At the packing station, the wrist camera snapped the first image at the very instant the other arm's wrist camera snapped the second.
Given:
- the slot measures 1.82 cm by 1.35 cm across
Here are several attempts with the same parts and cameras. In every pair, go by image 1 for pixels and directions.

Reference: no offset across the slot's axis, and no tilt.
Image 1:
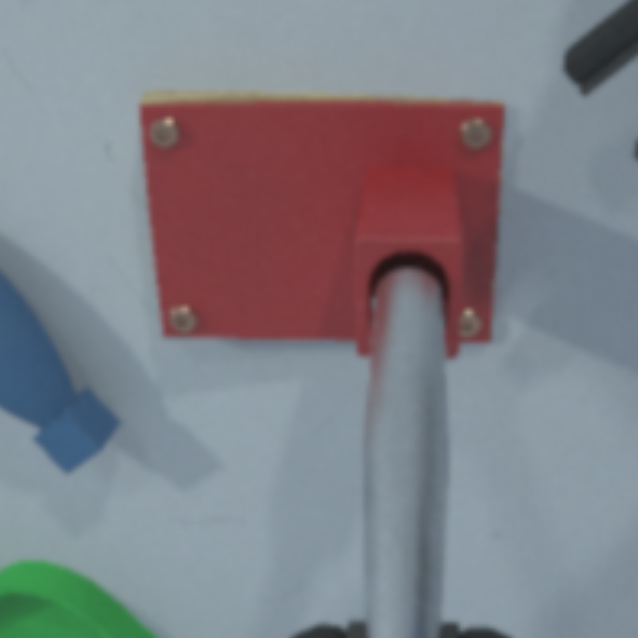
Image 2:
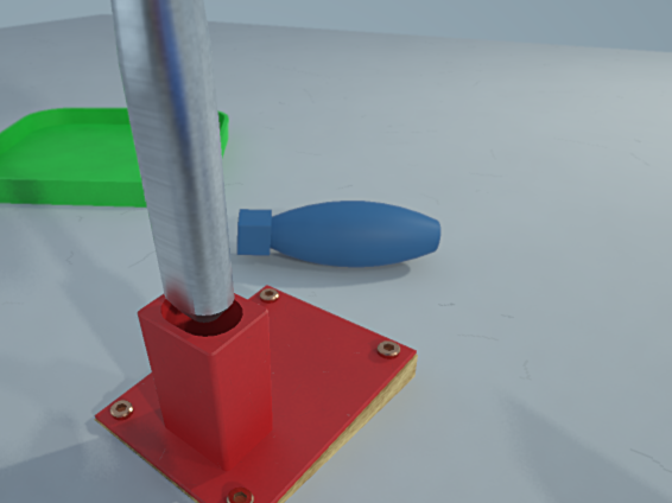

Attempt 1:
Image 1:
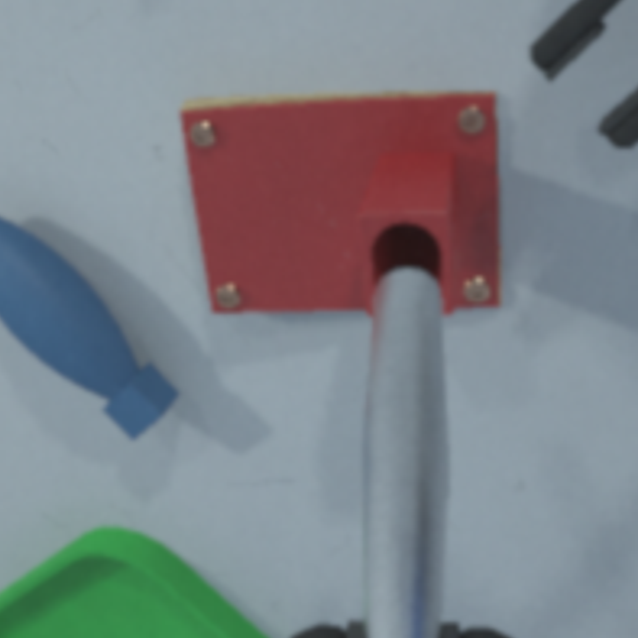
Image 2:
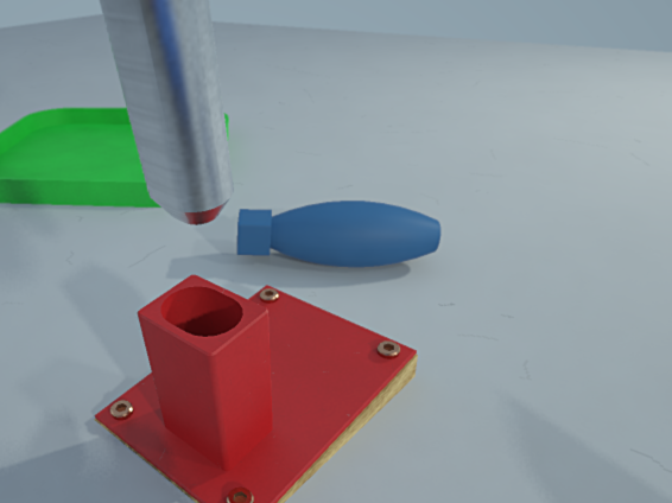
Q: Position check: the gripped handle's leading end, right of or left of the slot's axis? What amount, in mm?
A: 1.4 mm right
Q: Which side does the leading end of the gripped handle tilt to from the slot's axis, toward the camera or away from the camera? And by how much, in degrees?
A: 1 degree away
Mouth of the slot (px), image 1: [406, 266]
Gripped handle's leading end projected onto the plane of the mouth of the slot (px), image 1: [418, 242]
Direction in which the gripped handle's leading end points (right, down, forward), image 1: [0.00, -0.48, 0.88]

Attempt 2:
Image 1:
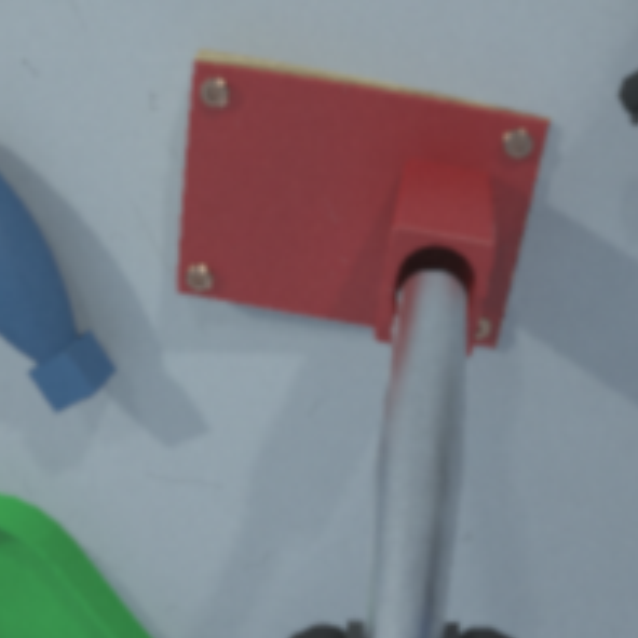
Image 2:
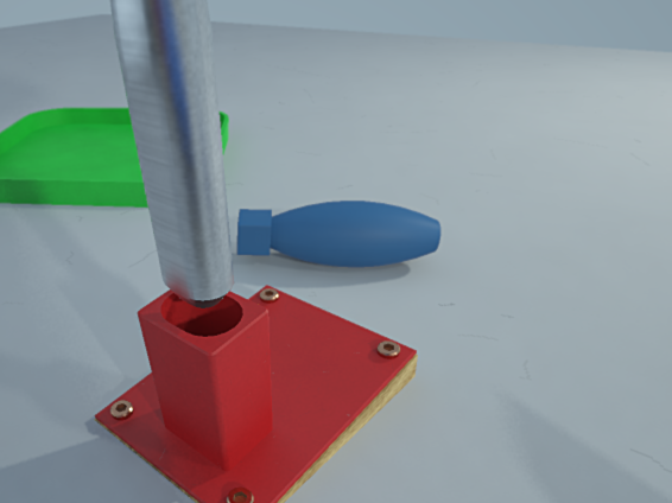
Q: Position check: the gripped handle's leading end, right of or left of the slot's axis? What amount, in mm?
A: 0.3 mm left
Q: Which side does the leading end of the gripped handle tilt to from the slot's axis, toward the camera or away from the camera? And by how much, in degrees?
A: 0 degrees
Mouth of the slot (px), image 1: [433, 294]
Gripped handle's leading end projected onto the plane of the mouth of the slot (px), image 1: [431, 294]
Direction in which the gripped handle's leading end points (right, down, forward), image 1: [0.05, -0.47, 0.88]

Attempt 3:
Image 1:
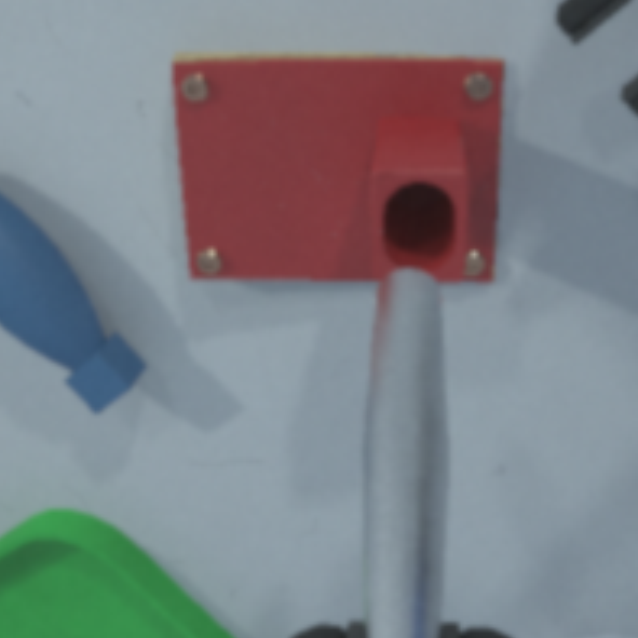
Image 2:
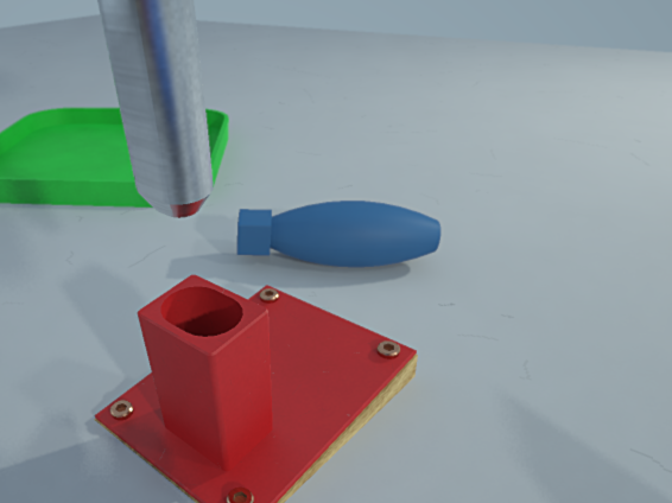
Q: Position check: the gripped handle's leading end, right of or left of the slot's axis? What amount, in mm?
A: 1.9 mm left
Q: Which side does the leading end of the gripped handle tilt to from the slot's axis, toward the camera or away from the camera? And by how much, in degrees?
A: 0 degrees
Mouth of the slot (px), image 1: [419, 228]
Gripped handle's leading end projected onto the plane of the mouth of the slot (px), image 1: [409, 251]
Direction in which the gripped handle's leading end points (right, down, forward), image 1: [0.00, -0.48, 0.88]

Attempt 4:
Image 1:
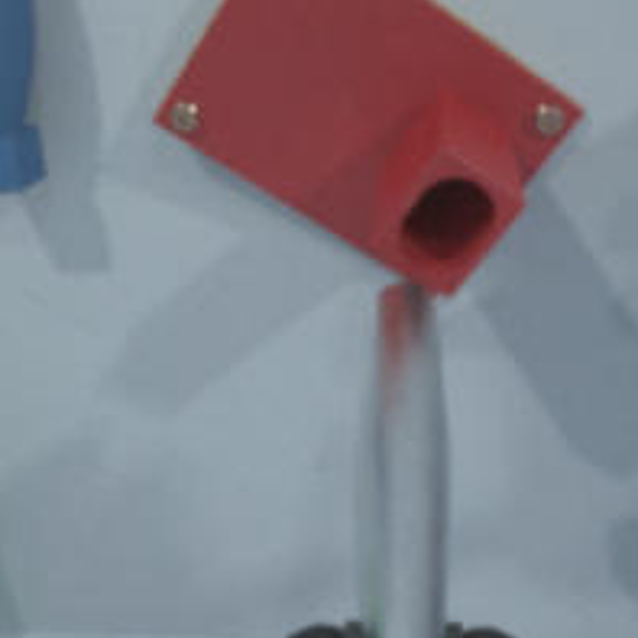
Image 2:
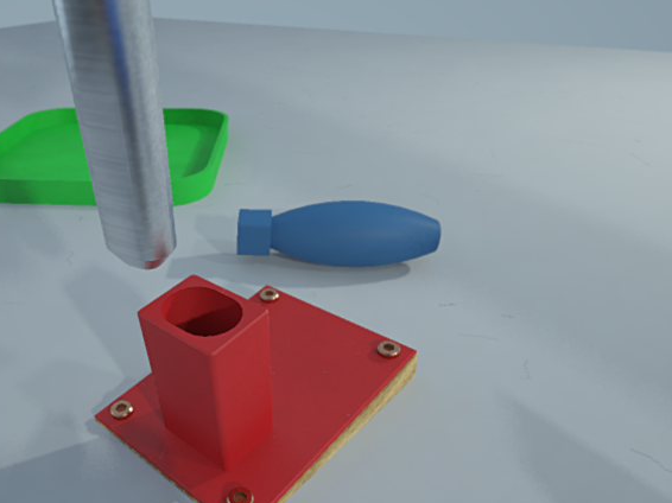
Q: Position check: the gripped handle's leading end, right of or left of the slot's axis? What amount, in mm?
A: 7.6 mm left
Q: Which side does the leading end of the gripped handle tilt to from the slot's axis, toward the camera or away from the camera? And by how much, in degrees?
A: 4 degrees away
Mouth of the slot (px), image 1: [447, 226]
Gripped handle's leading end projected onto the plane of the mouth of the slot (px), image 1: [400, 294]
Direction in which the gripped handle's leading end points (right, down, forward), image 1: [-0.02, -0.45, 0.89]
